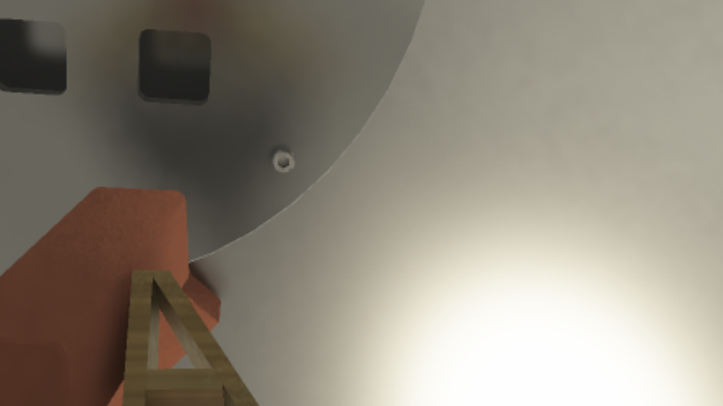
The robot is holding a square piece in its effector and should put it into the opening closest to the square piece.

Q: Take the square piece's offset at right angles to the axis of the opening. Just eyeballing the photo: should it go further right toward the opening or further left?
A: It should go further left.
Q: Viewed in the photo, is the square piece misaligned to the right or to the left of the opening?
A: Right
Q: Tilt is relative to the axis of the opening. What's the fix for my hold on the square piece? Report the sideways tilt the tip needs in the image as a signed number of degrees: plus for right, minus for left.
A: -10.2°
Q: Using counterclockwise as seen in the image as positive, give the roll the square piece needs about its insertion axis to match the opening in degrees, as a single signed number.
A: -4.9
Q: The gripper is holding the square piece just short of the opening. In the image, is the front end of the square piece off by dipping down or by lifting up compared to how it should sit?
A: down
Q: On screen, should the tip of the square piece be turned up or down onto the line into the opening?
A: up
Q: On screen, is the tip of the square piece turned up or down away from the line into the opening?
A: down
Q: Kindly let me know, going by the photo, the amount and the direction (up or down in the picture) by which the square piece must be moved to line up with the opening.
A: Up, 3.7 mm
